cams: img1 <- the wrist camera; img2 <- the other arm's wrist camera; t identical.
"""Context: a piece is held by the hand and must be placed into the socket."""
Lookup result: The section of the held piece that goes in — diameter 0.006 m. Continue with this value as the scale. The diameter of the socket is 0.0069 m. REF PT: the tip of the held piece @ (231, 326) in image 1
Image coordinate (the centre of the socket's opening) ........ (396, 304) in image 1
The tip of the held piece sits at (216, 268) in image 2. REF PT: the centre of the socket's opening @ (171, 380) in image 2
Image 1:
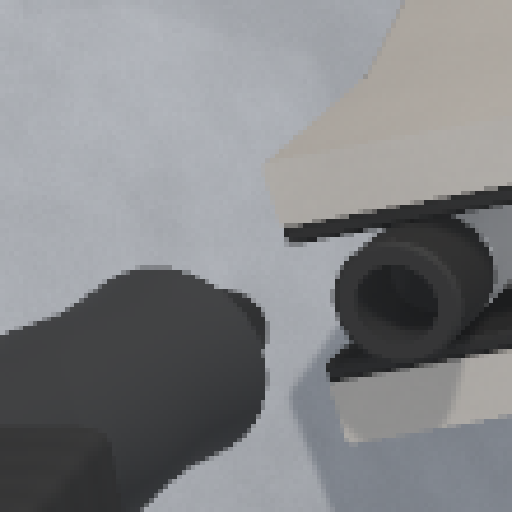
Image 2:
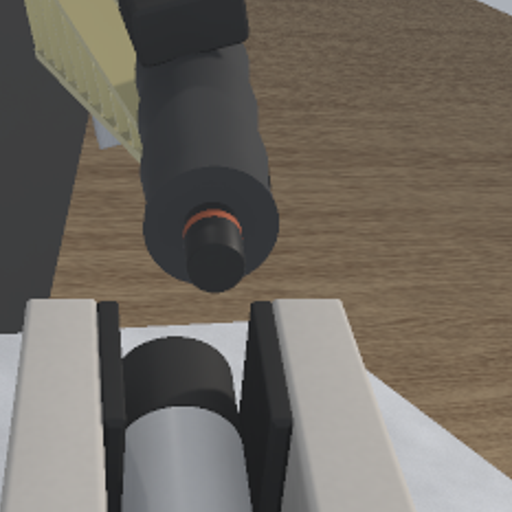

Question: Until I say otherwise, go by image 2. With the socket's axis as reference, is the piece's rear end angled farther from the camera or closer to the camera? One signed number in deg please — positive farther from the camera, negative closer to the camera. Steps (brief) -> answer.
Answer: Tip at (216, 268)
50 mm back along its center line: (190, 63)
If it were straight, that would be at (181, 28)
The difference has a component of 34.9 px farther from the camera
At about 7.23 px/mm, that's 34.9 / 7.23 = 4.8 mm
Its rear end leans asin(4.8 / 50) = 6° that way, so its tip points closer to the camera
Answer: 6

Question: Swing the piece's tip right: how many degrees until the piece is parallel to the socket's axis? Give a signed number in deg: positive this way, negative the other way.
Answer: 1

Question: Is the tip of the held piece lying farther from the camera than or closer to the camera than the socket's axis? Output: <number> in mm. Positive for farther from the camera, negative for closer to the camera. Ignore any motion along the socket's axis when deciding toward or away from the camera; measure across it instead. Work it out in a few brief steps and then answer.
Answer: Image 2: tip at (216, 268), socket at (171, 380)
Image 1: tip at (231, 326), socket at (396, 304)
Let g be the gap along the axis, d the offset away from image 2's camera, and s the offset to the right in image 2
s ≈ 5.4 mm
In image 2 it looks 10.7 mm out along the axis: 0.65 g - 0.76 d + 0.02 s = 10.7
In image 1 it looks 9.3 mm out along the axis: 0.45 g + 0.69 d - 0.58 s = 9.3
Solving: g = 21.2 mm, d = 4.2 mm
Answer: 4.2

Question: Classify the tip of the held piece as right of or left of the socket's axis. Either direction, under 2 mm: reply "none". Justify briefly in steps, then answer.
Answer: Tip at (216, 268), socket at (171, 380)
Gap along the axis ≈ 21.3 mm
Pushed straight in, it lands at (236, 408)
Its miss has a component of 60.9 px right
Scale that way ≈ 11.21 px/mm
Offset = 60.9 / 11.21 = 5.4 mm
Answer: Right
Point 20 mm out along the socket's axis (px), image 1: (304, 388)
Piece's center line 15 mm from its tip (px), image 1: (116, 397)
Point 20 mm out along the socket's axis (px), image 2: (158, 249)
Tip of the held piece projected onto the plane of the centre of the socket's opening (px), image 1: (338, 242)

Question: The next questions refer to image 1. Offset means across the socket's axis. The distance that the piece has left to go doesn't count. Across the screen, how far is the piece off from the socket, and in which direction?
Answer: 4.4 mm to the left

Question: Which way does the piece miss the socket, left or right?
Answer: left
